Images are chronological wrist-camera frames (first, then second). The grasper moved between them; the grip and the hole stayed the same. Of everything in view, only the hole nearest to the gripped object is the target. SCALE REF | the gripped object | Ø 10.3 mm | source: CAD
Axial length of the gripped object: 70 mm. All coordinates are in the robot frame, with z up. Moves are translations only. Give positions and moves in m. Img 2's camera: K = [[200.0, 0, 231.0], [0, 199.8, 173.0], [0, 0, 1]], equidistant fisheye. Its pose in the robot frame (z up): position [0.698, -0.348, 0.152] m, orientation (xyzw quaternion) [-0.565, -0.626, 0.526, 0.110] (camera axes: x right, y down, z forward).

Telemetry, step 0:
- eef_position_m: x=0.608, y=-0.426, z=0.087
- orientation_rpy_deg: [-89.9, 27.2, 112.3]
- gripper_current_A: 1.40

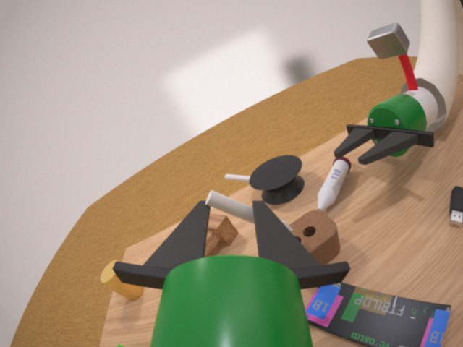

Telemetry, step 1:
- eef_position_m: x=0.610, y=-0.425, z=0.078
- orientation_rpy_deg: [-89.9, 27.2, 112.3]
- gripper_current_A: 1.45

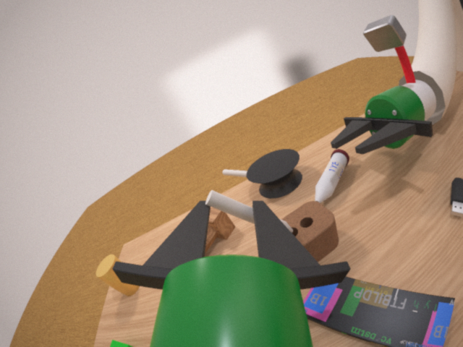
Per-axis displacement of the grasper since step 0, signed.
x=0.002, y=0.001, z=-0.009
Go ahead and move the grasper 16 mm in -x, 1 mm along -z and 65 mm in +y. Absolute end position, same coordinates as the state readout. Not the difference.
x=0.594, y=-0.360, z=0.077
